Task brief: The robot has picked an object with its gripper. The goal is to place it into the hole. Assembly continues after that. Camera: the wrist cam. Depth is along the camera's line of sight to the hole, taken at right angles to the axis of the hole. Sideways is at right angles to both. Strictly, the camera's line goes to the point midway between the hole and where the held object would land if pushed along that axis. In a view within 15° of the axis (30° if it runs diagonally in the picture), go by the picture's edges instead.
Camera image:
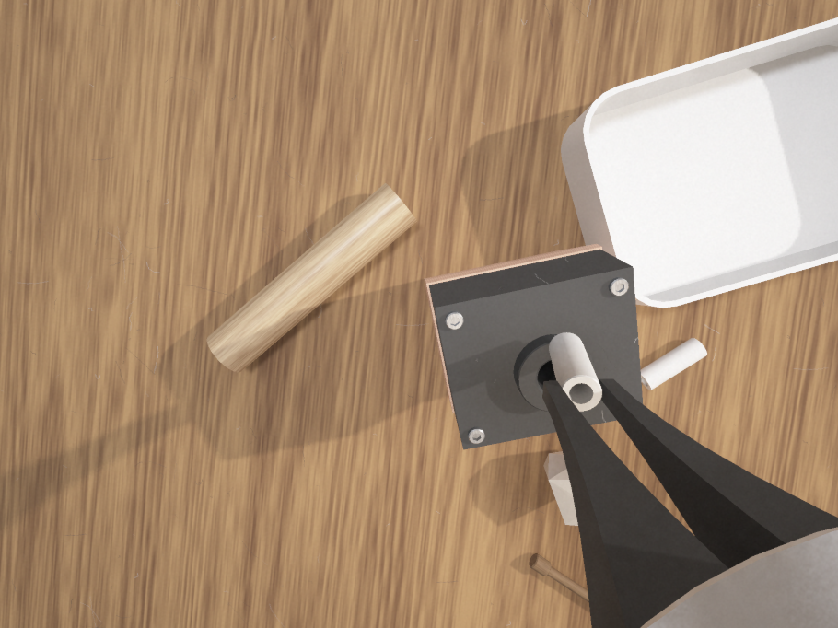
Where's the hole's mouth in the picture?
(557, 377)
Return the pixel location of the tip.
(565, 348)
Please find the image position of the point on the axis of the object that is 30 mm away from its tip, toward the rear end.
(580, 390)
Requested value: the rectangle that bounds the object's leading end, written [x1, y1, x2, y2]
[548, 332, 583, 363]
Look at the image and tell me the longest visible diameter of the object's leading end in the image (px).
34 px
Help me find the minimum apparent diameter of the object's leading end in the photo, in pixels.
30 px
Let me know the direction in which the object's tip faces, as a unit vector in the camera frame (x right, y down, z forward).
[0.18, -0.30, 0.94]
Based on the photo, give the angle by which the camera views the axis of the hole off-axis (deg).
31°
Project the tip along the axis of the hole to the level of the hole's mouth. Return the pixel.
(563, 345)
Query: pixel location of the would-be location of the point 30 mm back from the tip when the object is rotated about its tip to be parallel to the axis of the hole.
(602, 392)
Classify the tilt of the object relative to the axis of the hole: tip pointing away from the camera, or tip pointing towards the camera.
Away
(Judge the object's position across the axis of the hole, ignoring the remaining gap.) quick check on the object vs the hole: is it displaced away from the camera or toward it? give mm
toward the camera, 8.5 mm
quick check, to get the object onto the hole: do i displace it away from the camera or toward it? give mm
away from the camera, 8.5 mm
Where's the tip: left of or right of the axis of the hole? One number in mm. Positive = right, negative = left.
8.0
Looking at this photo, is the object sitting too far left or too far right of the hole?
It's sitting too far right.
